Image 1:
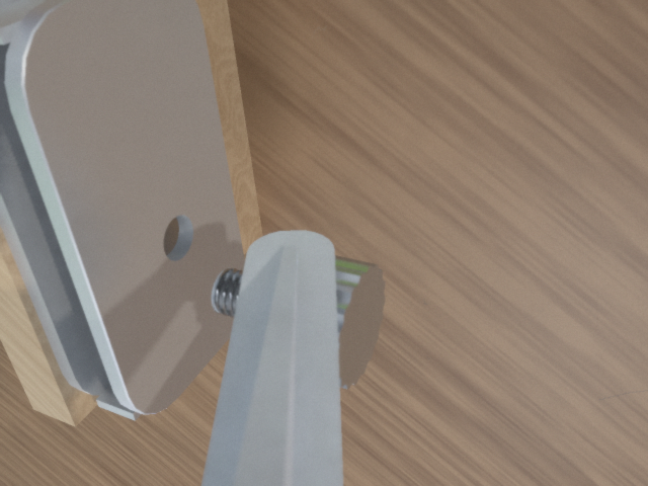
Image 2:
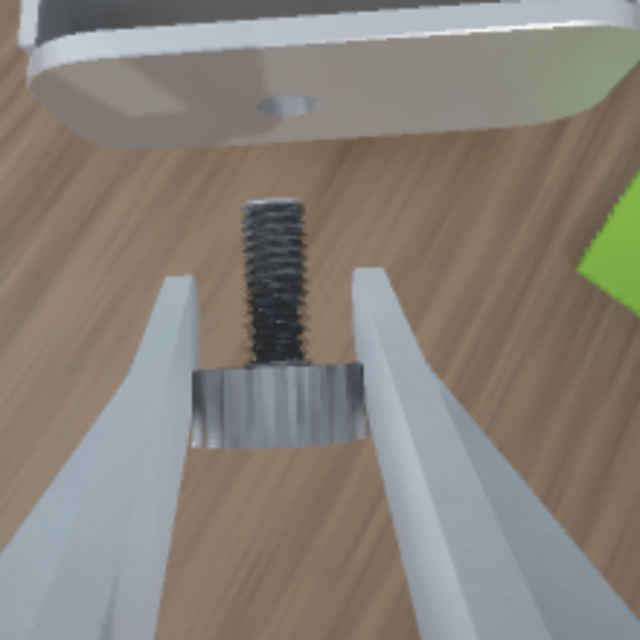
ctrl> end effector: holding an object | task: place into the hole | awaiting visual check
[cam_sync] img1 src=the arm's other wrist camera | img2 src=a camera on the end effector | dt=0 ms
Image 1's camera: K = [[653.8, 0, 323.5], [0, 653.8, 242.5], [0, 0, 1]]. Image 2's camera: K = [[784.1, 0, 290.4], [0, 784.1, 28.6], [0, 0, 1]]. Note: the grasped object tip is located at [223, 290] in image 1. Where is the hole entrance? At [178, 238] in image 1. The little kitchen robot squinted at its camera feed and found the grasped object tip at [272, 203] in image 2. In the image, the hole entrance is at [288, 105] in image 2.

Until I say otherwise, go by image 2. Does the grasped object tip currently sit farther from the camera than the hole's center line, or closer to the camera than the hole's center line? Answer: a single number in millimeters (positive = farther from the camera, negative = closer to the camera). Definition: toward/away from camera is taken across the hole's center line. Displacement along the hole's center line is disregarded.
-11.6
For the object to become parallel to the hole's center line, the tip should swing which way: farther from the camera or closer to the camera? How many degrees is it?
1° farther
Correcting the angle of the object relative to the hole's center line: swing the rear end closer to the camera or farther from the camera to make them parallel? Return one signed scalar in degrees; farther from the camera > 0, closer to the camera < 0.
-1
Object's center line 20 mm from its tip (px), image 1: [295, 308]
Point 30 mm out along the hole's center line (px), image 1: [273, 260]
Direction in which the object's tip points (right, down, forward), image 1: [-0.90, -0.19, 0.38]
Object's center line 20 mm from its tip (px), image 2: [276, 323]
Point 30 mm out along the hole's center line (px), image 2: [296, 258]
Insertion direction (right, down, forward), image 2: [-0.05, -0.91, 0.40]
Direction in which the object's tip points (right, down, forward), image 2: [-0.04, -0.92, 0.38]
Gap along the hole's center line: 21.9 mm
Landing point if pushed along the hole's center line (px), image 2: [268, 87]
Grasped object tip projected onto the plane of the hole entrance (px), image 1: [153, 271]
